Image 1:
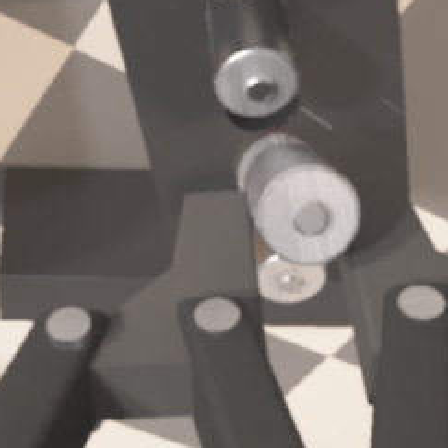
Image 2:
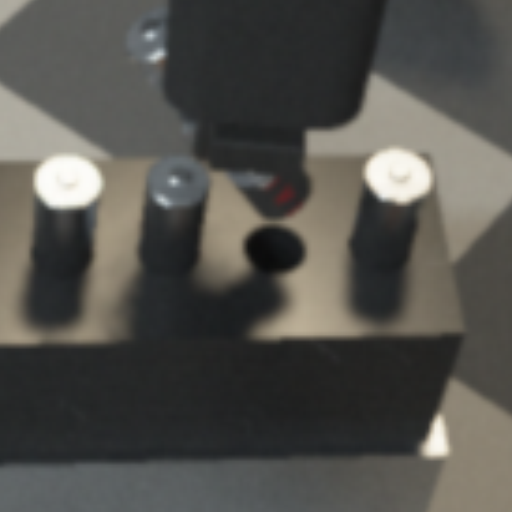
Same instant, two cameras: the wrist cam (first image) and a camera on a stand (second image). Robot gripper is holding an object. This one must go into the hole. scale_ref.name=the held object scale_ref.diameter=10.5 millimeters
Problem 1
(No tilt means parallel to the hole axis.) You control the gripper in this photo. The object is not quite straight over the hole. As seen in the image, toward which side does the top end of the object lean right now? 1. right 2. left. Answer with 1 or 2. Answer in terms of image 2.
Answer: 2
